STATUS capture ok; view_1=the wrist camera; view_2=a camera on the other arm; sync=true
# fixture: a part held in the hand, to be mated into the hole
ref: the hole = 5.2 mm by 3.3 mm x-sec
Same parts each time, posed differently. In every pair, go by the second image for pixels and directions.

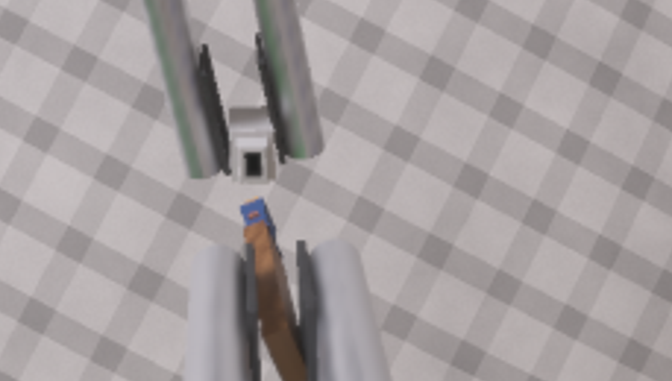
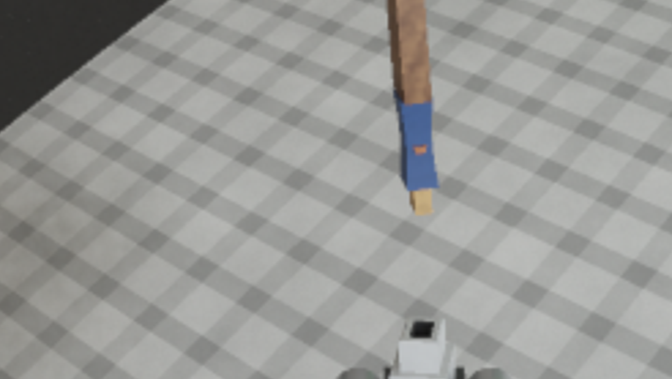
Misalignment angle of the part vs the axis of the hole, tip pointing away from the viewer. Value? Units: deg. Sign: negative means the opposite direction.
-1

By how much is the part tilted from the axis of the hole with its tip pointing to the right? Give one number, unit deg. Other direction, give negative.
3
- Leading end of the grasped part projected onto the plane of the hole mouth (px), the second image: (423,323)

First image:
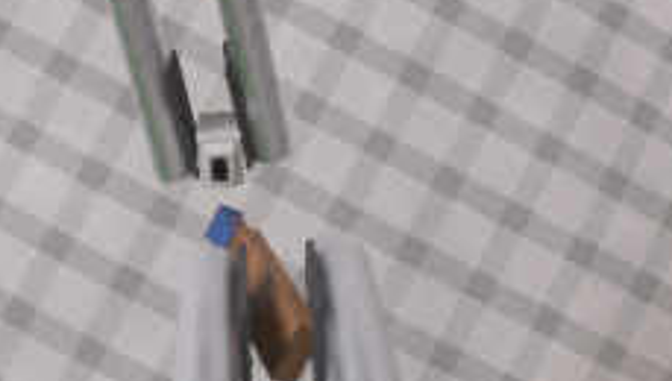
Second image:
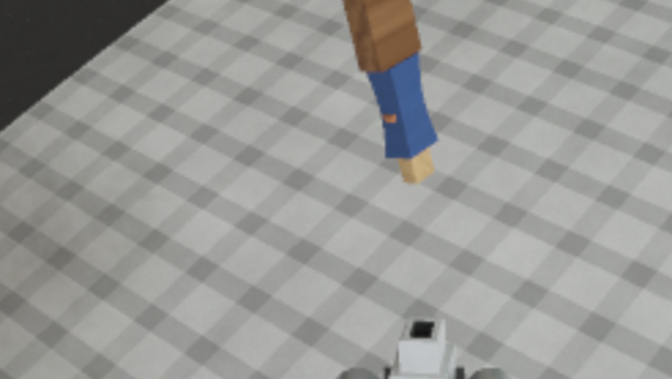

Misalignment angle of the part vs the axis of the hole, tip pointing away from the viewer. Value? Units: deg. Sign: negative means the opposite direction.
-1

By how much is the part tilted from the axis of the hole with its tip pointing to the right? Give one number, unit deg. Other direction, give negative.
11
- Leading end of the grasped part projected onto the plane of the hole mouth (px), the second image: (422,329)

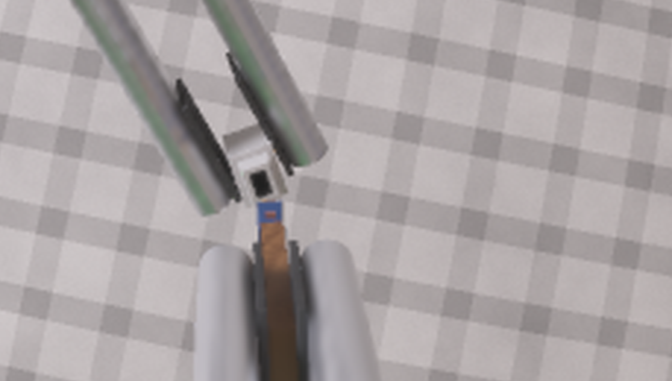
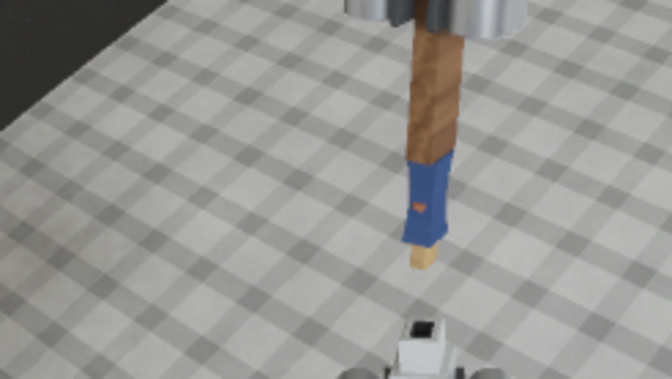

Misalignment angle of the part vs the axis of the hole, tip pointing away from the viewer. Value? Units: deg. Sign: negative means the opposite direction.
-1

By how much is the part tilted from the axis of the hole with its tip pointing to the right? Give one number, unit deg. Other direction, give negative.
-5
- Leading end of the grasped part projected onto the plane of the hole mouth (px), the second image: (424,323)

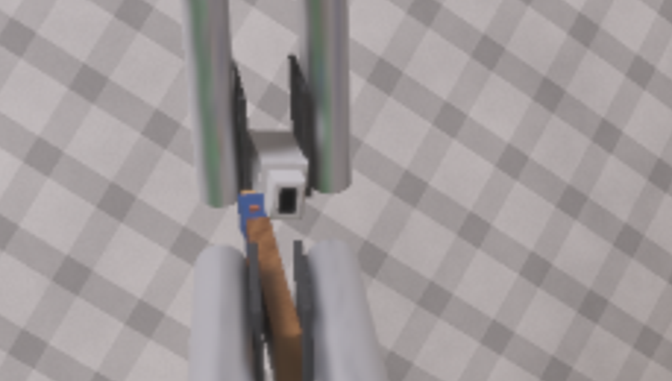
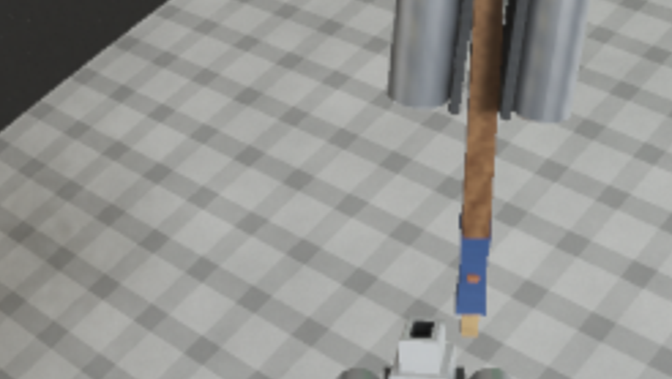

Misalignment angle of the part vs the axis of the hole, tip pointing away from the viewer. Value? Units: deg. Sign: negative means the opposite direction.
1

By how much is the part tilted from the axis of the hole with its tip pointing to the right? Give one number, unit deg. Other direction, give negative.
-3
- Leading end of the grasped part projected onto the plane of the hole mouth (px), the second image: (469,332)

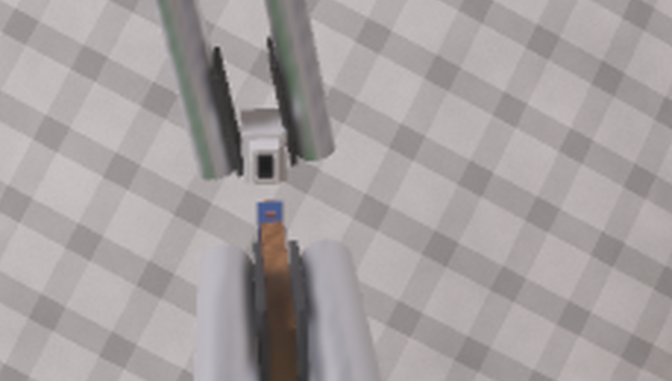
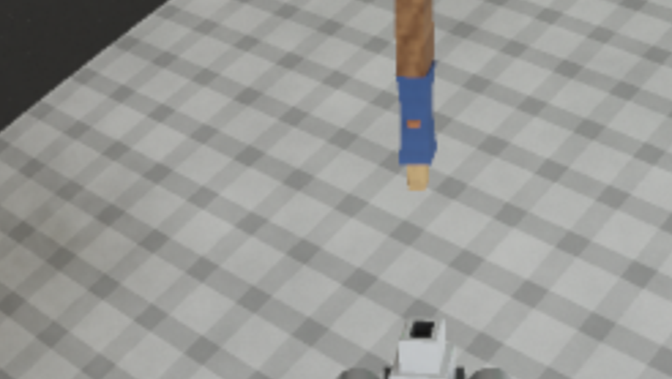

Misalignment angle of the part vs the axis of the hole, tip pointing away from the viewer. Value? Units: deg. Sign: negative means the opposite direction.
0

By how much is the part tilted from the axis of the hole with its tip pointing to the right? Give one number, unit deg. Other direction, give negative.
0
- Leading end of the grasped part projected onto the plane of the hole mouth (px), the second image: (422,329)

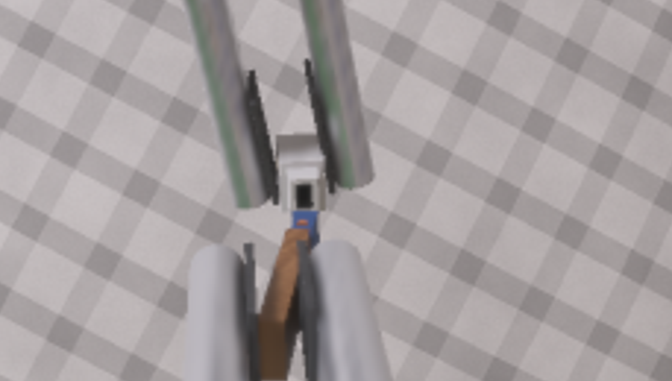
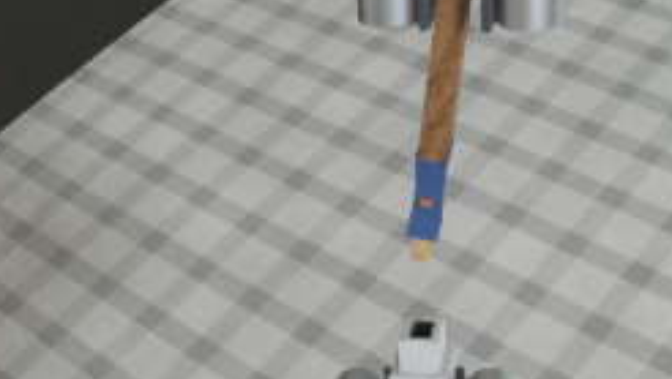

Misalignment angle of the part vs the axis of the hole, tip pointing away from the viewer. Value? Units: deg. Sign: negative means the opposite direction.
5

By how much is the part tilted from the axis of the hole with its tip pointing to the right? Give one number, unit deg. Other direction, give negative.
-8
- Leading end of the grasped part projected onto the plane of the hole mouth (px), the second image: (422,329)
